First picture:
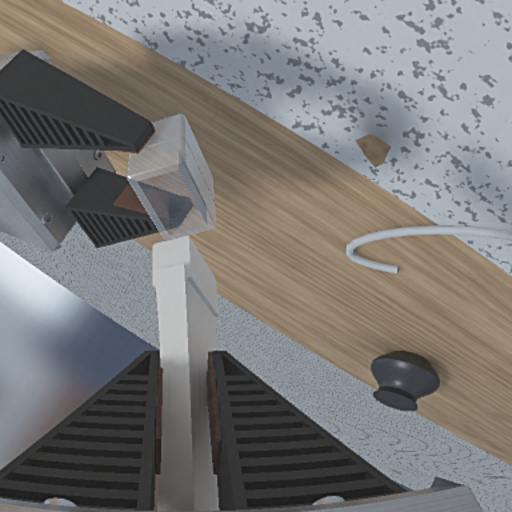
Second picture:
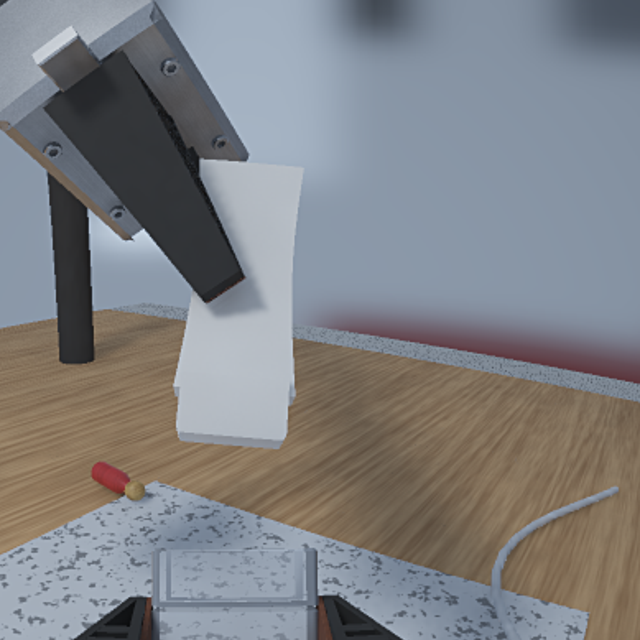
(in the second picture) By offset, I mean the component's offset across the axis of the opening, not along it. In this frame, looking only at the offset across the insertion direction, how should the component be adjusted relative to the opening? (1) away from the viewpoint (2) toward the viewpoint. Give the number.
2
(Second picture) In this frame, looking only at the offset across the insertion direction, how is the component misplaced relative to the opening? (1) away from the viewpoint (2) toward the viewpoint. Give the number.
1
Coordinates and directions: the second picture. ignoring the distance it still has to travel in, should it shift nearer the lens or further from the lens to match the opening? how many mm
nearer the lens, 3.8 mm
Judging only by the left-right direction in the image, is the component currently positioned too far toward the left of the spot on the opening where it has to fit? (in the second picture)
Yes
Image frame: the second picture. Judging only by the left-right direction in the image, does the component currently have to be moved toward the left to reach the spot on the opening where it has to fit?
No
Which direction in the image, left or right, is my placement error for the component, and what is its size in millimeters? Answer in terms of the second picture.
Left, 0.6 mm
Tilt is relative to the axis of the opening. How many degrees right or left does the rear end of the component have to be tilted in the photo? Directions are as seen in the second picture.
4.9° left.
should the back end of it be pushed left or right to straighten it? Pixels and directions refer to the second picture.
left
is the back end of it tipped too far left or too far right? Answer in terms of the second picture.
right
